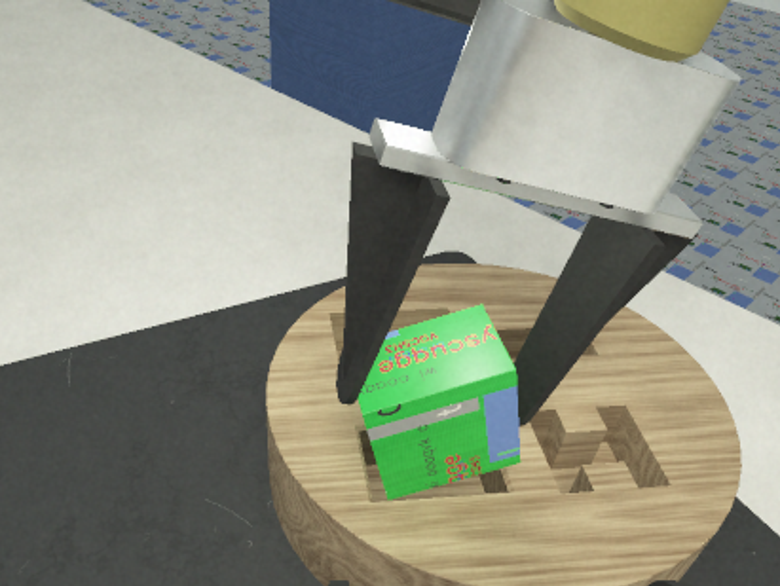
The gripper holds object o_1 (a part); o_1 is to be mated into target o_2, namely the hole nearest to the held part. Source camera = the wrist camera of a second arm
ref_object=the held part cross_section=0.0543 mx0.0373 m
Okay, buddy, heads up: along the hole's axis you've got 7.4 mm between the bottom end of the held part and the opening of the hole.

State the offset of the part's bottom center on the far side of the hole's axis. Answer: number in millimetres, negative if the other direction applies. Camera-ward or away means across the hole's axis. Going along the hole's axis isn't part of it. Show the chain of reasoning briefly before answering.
Bottom at (441, 447), hole at (431, 457)
Gap along the axis ≈ 7.4 mm
Pushed straight in, it lands at (438, 459)
Its miss has a component of 0.5 px closer to the camera
Scale that way ≈ 1.73 px/mm
Offset = 0.5 / 1.73 = 0.3 mm
Answer: -0.3
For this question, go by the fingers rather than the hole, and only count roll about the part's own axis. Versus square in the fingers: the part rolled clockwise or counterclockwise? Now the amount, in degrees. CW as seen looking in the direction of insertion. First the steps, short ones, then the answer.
Across its bottom, its midline runs from (378, 466) to (505, 429)
Square in the fingers, that would run from (377, 463) to (506, 432)
So it's rolled about 3° counterclockwise
Answer: 3° counterclockwise
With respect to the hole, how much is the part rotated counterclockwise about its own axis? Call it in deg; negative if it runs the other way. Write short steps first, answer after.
Across its bottom, its midline runs from (378, 466) to (505, 429)
Matched to the hole, that would run from (377, 463) to (506, 431)
So it's rolled about 3° counterclockwise
Answer: 3
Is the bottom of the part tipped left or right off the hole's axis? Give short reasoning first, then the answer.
Bottom at (441, 447)
50 mm back along its center line: (425, 361)
If it were straight, that would be at (462, 354)
The difference has a component of 34.4 px left
At about 2.79 px/mm, that's 34.4 / 2.79 = 12.3 mm
Its tail end leans asin(12.3 / 50) = 14° that way, so its bottom points right
Answer: Right
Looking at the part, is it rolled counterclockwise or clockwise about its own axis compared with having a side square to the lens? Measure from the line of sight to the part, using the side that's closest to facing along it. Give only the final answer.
Counterclockwise
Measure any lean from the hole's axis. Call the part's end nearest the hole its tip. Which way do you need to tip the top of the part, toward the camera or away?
away
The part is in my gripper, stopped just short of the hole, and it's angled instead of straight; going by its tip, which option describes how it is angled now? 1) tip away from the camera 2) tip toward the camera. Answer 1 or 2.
1
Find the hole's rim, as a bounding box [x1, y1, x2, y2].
[358, 420, 509, 499]
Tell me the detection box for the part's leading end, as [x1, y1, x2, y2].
[369, 398, 520, 500]
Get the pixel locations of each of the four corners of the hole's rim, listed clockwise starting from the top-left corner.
(358, 428), (483, 420), (509, 489), (373, 499)
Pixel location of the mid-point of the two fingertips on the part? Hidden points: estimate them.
(427, 405)
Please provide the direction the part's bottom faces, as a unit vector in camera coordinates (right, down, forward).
[0.23, 0.62, 0.75]
